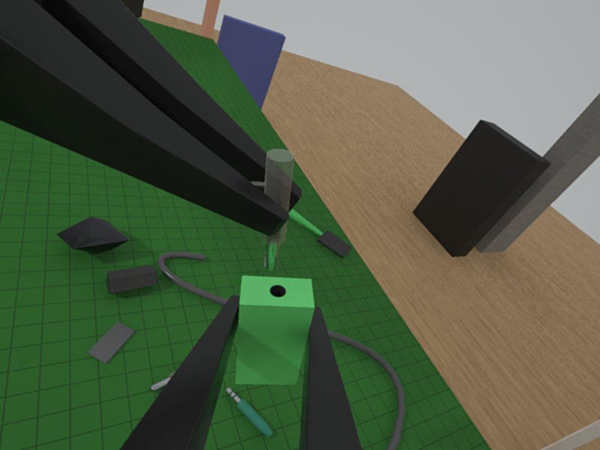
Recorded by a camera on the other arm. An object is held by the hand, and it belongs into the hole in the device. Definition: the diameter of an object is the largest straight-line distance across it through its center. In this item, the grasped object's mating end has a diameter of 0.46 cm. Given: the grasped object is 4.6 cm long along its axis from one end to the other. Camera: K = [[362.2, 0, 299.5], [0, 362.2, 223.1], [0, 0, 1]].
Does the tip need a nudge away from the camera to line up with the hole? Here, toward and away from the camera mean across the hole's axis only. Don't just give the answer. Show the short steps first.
Tip at (270, 267), hole at (277, 290)
Gap along the axis ≈ 0.4 mm
Pushed straight in, it lands at (270, 268)
Its miss has a component of 21.4 px away from the camera
Scale that way ≈ 2.04 px/mm
Offset = 21.4 / 2.04 = 10.5 mm
Answer: No

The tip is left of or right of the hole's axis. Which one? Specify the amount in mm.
3.6 mm left

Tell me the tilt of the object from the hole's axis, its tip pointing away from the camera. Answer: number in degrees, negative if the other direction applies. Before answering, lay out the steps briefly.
If it were straight, the object would be seen about 46° from end-on
It's seen about 45° from end-on
Its tail end leans 46 - 45 = 1° towards the camera, so its tip points away from the camera
Answer: +1

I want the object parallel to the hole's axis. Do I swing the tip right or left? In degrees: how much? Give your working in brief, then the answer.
Tip at (270, 267)
30 mm back along its center line: (276, 199)
If it were straight, that would be at (278, 199)
The difference has a component of 2.1 px left
At about 3.17 px/mm, that's 2.1 / 3.17 = 0.7 mm
Its tail end leans asin(0.7 / 30) = 1° that way, so its tip points right
Answer: 1° left
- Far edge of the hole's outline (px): (278, 285)
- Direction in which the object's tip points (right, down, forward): [-0.11, 0.79, 0.61]
